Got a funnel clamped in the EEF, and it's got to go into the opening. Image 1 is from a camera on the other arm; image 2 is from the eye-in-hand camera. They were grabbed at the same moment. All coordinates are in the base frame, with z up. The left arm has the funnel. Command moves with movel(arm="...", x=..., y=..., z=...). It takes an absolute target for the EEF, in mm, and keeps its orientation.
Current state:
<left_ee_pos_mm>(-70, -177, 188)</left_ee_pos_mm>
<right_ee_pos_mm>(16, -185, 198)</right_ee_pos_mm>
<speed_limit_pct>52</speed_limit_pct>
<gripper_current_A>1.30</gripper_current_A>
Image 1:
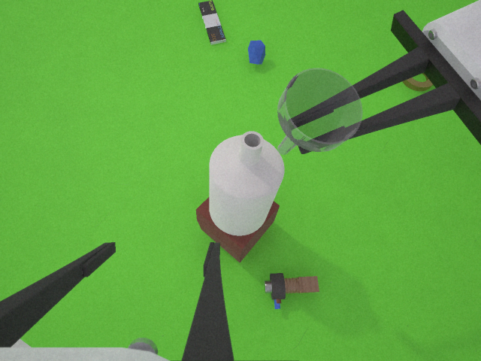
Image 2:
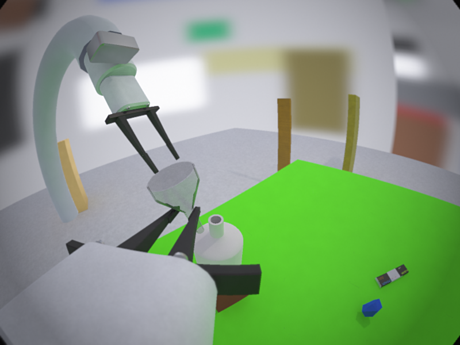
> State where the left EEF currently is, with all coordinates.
(-70, -177, 188)
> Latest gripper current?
1.30 A
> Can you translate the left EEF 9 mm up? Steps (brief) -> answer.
Now at (-70, -177, 188)
Move by (0, 0, 9)
x: -70 + 0 = -70
y: -177 + 0 = -177
z: 188 + 9 = 197
Final answer: movel(arm="left", x=-70, y=-177, z=197)
